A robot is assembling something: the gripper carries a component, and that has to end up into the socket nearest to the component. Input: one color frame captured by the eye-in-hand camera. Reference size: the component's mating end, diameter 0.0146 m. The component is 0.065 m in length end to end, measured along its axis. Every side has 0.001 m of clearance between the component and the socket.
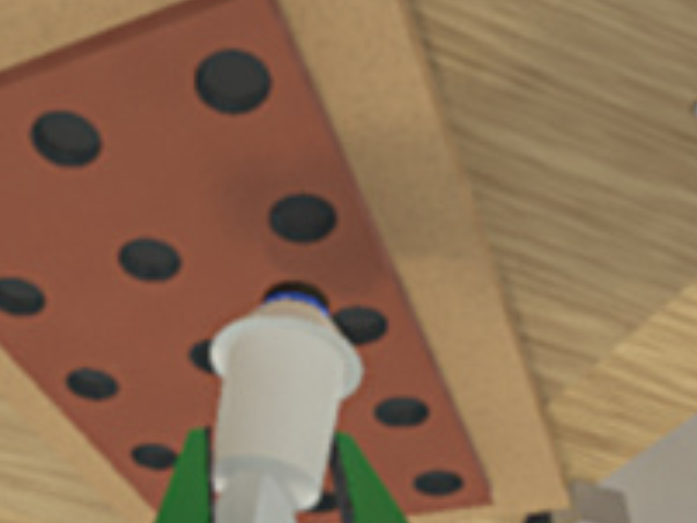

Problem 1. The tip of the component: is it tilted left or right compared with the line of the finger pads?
right

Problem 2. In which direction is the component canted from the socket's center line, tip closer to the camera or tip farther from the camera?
closer

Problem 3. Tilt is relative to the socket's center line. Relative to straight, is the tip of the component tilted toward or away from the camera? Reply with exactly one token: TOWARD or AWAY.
TOWARD

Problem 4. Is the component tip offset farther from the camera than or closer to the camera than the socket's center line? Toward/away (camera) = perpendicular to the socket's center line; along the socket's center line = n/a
closer

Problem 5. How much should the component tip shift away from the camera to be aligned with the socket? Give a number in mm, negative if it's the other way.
2.7

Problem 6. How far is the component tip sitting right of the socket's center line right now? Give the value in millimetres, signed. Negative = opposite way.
-0.7

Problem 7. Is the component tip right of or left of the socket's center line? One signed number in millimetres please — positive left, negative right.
0.7

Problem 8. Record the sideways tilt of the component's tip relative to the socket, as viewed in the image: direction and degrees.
Right, 6.2°

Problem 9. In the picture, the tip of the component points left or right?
right
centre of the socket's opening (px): (302, 219)
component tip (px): (296, 301)
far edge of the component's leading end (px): (296, 321)
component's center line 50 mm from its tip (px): (260, 507)
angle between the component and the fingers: 23.3 deg
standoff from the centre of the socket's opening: 29.0 mm
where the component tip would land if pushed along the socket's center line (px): (299, 210)
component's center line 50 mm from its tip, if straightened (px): (289, 506)
